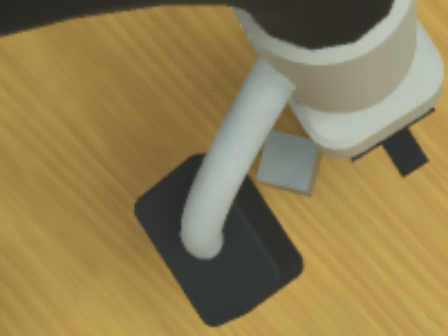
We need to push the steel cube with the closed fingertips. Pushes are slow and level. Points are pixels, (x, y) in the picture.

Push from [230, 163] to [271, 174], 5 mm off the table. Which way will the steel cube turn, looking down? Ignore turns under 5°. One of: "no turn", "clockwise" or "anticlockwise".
anticlockwise
